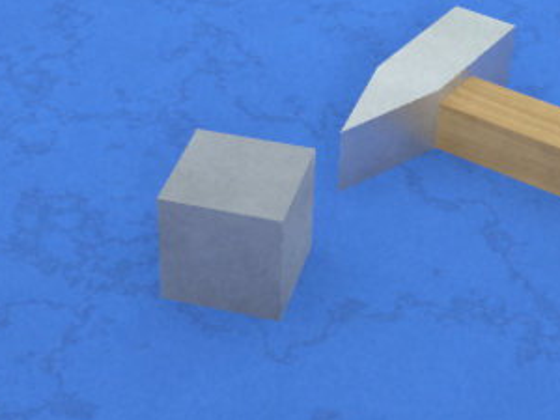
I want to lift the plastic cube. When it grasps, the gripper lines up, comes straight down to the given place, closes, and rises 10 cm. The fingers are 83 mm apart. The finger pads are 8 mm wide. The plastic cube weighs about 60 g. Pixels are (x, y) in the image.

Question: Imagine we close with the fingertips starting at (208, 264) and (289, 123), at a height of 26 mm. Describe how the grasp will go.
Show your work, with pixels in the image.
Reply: Way in: clear.
The fingers overlap it by 15 mm from their tips.
Width at the pads: 40 mm
Once gripped, the pads press on it head-on.
Weight: about 60 g
Center of mass: (237, 223), 1 mm horizontally from the middle of where it's gripped
The pads can hold that.
Answer: It's held firmly, and lifts cleanly.
